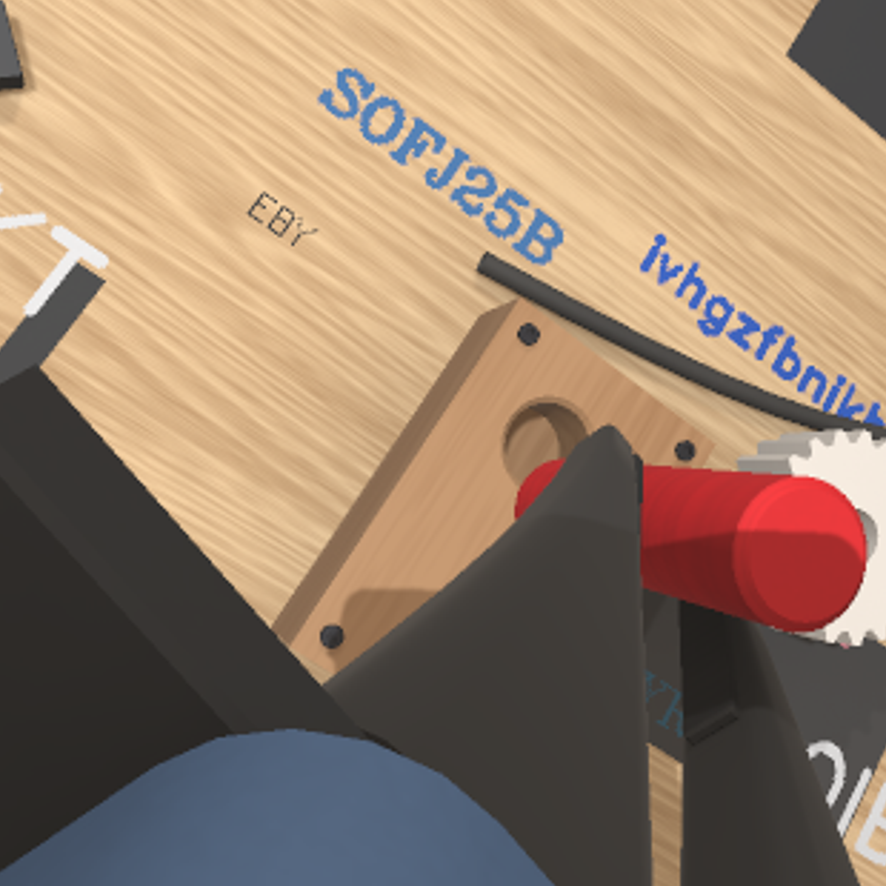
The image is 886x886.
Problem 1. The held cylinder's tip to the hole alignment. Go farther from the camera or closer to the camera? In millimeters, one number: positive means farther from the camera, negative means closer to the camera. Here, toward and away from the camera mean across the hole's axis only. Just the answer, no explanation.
20
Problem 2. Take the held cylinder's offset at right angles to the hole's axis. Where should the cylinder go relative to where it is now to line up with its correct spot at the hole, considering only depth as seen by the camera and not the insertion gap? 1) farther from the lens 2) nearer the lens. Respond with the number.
1
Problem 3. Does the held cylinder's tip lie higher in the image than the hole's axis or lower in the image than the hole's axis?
lower
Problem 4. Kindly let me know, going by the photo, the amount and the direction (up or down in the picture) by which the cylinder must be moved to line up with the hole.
Up, 10 mm
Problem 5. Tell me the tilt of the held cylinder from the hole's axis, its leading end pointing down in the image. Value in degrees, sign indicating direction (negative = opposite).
-2
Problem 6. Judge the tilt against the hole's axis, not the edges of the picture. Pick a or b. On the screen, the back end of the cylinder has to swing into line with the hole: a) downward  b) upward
b
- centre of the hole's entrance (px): (550, 447)
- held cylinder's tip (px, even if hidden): (559, 509)
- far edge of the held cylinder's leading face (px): (598, 508)
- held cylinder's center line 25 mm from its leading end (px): (627, 521)
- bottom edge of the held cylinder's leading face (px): (559, 551)
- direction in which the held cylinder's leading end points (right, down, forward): [-0.35, 0.06, 0.94]
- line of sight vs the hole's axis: 21°
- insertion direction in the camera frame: [-0.36, 0.10, 0.93]
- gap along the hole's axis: 57 mm
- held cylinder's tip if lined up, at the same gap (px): (678, 439)
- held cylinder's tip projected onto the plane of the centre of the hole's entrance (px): (454, 501)
